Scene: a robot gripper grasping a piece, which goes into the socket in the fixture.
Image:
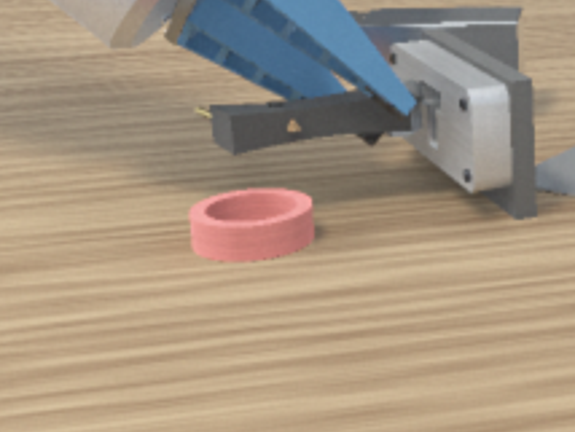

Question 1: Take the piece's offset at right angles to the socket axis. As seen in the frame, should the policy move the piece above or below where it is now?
Below
